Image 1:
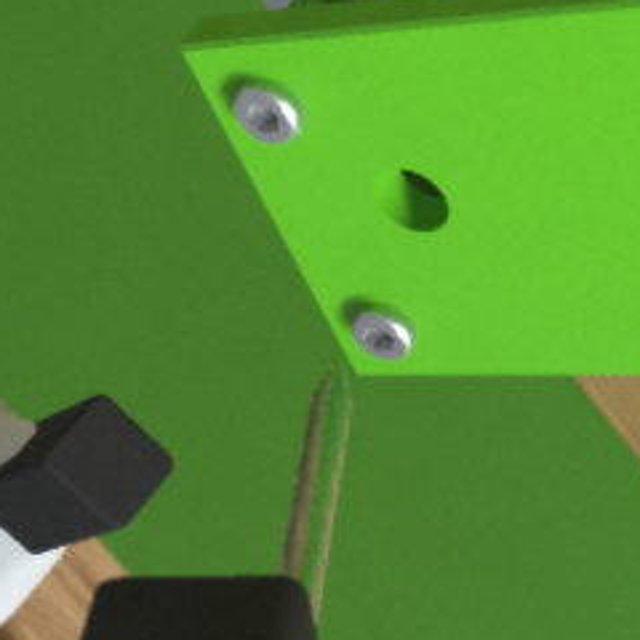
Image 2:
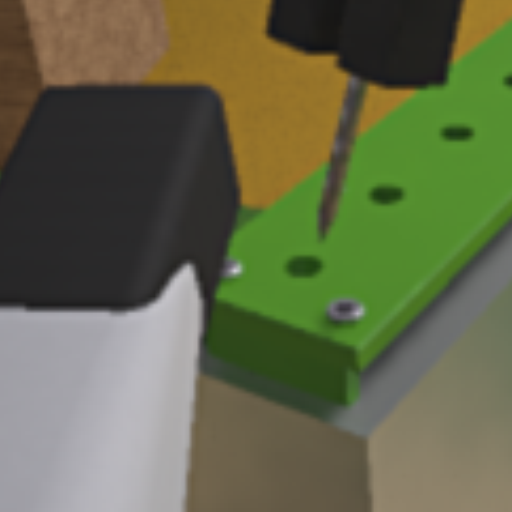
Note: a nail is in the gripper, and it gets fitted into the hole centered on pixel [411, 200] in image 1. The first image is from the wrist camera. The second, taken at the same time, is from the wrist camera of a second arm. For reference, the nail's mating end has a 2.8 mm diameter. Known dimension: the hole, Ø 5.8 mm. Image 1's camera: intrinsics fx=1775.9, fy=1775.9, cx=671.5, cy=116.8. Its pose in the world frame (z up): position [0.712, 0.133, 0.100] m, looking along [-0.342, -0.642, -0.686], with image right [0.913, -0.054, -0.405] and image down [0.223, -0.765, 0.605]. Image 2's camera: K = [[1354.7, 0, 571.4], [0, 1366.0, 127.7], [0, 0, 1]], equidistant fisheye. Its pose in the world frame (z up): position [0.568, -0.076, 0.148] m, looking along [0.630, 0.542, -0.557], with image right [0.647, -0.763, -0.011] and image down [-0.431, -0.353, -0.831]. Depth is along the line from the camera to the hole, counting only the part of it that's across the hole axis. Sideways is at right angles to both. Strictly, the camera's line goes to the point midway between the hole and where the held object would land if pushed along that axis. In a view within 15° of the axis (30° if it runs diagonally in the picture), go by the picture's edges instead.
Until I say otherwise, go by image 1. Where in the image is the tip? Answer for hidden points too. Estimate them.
[339, 357]
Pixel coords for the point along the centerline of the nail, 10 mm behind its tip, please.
[319, 472]
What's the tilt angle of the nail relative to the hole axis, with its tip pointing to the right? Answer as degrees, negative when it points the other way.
-17
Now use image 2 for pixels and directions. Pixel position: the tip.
[320, 243]
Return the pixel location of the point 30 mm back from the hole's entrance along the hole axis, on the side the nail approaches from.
[290, 75]
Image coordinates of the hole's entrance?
[303, 266]
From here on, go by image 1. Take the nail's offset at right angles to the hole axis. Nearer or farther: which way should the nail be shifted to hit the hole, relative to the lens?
Nearer
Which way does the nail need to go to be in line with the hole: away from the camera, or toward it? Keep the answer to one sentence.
It needs to go toward the camera.
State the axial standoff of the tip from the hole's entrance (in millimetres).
8.7
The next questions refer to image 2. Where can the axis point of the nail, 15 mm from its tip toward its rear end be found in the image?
[344, 139]
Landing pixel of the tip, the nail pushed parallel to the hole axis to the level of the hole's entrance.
[324, 296]
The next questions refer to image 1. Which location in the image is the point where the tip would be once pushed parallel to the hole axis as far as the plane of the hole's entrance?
[390, 274]
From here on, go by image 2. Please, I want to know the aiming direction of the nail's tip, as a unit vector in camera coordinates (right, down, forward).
[-0.27, 0.93, 0.25]
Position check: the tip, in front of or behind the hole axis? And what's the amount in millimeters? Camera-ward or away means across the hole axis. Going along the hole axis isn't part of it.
7.8 mm in front
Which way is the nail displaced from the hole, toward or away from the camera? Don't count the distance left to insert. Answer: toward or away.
toward
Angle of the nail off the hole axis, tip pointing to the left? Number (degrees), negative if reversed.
16
